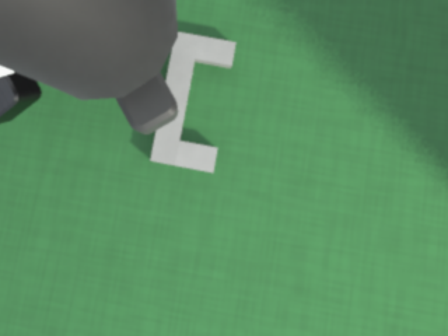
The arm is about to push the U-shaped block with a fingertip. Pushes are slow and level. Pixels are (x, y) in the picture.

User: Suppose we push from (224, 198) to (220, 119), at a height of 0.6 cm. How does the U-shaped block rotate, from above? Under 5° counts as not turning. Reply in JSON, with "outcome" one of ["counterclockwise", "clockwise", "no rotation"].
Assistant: {"outcome": "no rotation"}
